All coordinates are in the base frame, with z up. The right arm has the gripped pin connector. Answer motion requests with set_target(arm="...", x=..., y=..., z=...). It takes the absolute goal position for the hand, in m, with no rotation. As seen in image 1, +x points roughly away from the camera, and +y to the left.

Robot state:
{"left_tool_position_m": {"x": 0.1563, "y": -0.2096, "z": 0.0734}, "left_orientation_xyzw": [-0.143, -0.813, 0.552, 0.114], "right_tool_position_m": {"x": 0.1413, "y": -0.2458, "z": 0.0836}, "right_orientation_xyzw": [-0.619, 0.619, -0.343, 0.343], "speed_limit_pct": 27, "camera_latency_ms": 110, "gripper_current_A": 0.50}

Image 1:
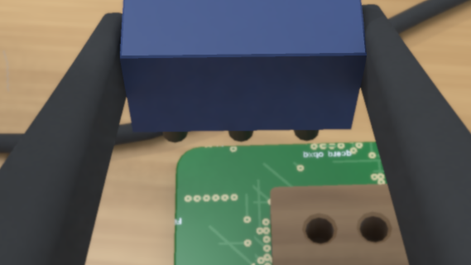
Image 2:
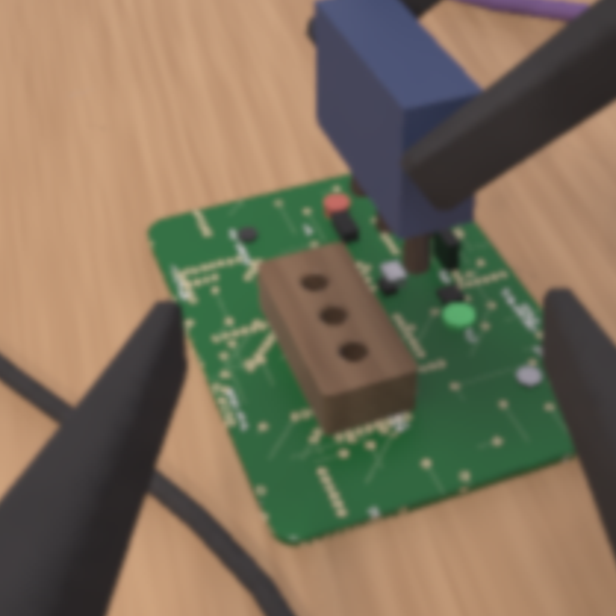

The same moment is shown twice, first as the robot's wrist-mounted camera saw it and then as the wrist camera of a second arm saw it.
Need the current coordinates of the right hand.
{"x": 0.1413, "y": -0.2458, "z": 0.0836}
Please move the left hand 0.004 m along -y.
set_target(arm="left", x=0.1563, y=-0.2136, z=0.0734)
